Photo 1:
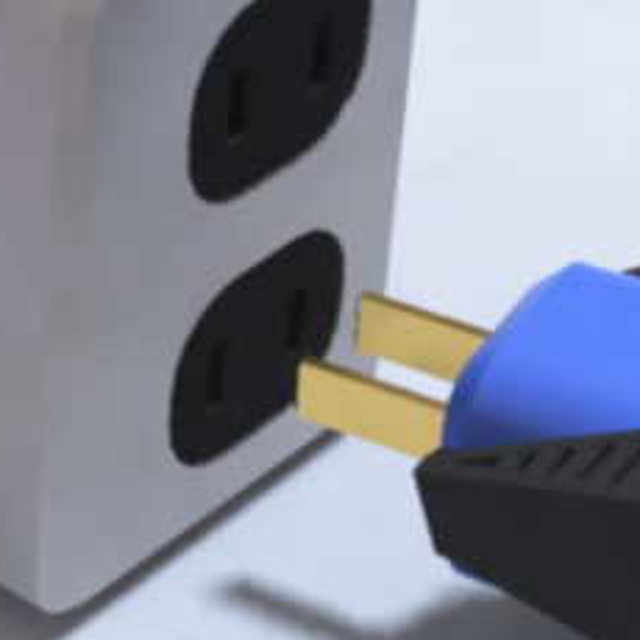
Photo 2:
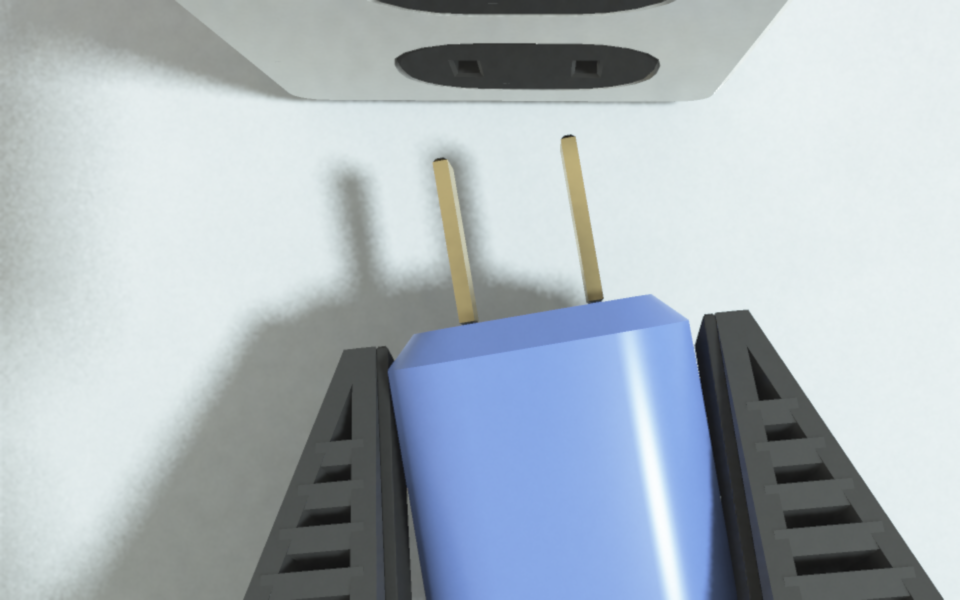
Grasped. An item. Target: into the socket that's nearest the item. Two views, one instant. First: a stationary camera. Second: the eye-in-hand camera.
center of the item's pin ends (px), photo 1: (328, 351)
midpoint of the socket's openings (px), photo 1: (258, 348)
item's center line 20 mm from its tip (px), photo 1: (523, 417)
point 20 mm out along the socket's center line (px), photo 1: (425, 435)
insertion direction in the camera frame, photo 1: [-0.70, -0.39, 0.61]
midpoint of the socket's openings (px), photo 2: (526, 69)
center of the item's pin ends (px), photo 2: (504, 151)
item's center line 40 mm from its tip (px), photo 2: (572, 546)
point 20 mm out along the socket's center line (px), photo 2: (523, 258)
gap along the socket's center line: 9.5 mm
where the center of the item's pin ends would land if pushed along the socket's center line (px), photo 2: (506, 56)
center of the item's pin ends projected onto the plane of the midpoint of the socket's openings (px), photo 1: (250, 311)
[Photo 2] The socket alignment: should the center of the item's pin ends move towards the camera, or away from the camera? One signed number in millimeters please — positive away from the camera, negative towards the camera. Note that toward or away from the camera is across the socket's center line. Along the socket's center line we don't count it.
5.5
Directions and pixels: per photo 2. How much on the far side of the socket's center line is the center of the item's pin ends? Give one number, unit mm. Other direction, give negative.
-5.5
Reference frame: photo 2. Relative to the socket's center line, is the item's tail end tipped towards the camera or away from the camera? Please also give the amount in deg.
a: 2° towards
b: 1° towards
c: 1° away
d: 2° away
a
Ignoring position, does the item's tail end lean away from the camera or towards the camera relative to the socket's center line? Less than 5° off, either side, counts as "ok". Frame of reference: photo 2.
ok
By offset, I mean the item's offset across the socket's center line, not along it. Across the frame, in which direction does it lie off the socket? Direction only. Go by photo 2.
left
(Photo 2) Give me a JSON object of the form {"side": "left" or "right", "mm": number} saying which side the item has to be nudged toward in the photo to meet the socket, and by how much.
{"side": "right", "mm": 2.1}
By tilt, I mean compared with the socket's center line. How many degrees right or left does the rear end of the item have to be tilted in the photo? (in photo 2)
11° left.
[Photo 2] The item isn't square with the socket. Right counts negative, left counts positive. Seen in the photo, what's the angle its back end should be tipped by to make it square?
11°
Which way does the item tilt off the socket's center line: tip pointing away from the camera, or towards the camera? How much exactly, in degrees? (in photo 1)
towards, 7°
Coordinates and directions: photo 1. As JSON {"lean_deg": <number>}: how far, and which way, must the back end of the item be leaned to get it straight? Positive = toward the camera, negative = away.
{"lean_deg": 7}
